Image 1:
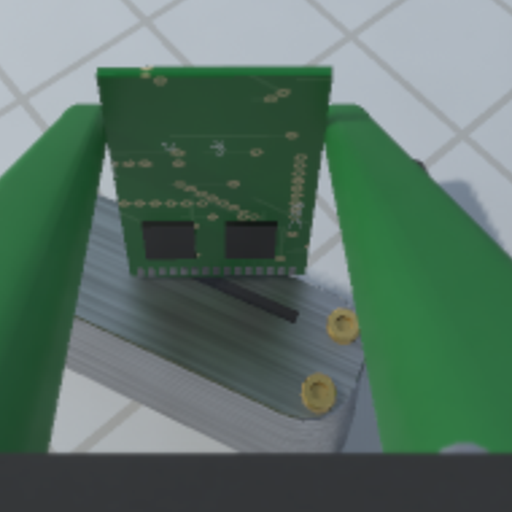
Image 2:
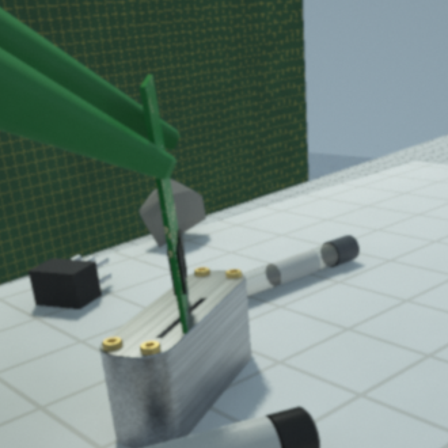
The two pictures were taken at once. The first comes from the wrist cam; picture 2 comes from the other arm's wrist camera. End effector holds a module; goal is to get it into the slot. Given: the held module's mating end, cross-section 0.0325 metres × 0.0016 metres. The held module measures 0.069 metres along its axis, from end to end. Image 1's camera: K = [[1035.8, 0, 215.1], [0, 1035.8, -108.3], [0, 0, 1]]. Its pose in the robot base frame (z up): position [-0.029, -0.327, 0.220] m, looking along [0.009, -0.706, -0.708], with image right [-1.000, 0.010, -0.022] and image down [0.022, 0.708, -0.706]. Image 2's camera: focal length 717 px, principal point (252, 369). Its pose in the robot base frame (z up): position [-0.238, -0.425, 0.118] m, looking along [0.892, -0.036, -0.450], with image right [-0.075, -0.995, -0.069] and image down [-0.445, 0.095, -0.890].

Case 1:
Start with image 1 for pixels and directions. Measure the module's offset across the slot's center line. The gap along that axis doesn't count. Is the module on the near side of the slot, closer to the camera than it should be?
No
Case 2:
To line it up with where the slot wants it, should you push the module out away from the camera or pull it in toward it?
Pull in
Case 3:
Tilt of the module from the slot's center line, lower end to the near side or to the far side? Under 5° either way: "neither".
neither
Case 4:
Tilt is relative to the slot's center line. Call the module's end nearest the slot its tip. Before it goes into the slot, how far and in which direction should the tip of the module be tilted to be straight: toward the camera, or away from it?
3° toward the camera
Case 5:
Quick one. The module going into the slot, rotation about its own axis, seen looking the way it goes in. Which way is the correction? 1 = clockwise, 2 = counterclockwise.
1
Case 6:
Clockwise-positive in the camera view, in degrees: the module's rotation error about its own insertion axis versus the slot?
-25°
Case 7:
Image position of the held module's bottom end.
(217, 271)
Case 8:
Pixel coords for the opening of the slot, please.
(214, 281)
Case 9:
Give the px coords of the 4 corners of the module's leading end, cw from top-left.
(130, 267), (304, 267), (305, 275), (130, 276)
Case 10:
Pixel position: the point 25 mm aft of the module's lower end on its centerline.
(216, 212)
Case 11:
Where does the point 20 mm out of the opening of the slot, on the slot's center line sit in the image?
(211, 231)
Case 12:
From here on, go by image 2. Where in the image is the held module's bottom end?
(186, 312)
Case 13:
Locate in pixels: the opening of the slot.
(182, 316)
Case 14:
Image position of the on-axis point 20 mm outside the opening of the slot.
(175, 256)
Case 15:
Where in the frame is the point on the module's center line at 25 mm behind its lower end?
(173, 236)
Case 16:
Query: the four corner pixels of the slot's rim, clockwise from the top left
(155, 337), (201, 297), (207, 298), (162, 338)
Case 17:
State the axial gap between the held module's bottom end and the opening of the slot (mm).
1.6 mm
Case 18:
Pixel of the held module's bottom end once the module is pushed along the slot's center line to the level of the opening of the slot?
(186, 317)
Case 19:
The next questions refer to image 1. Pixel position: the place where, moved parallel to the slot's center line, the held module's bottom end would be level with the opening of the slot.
(218, 275)
